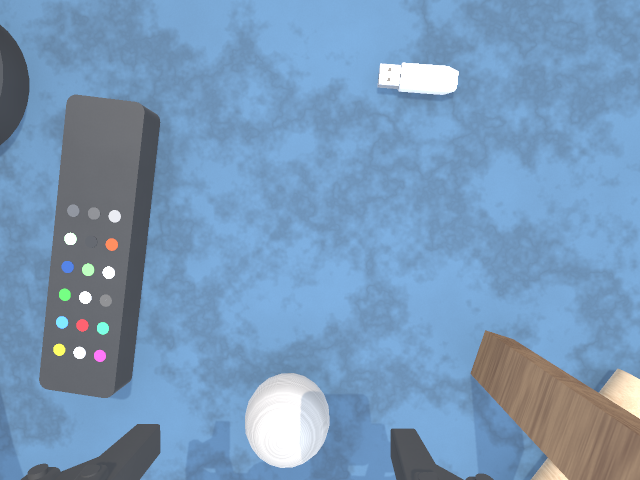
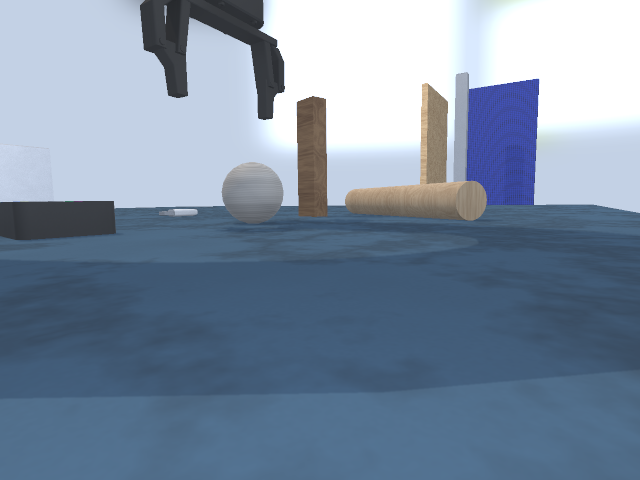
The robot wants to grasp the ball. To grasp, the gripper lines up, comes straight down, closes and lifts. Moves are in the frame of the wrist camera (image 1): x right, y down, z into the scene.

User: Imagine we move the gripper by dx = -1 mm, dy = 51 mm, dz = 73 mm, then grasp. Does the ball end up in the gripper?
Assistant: No

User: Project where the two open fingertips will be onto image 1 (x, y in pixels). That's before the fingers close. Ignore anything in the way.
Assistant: (216, 455) and (361, 458)

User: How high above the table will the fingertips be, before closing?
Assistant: 19 mm

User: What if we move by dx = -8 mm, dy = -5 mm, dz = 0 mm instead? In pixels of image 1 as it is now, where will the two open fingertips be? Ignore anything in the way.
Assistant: (139, 423) and (369, 427)

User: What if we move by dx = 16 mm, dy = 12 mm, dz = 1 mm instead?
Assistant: (206, 469) and (435, 474)
